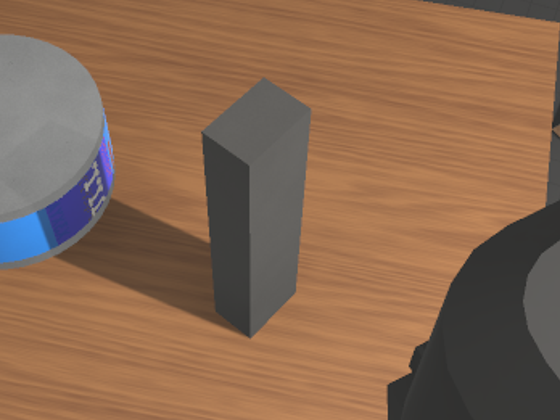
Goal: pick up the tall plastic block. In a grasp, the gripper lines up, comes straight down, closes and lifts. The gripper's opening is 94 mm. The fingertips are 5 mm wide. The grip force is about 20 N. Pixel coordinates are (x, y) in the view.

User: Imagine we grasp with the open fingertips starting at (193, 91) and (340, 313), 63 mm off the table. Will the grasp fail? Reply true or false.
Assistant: false
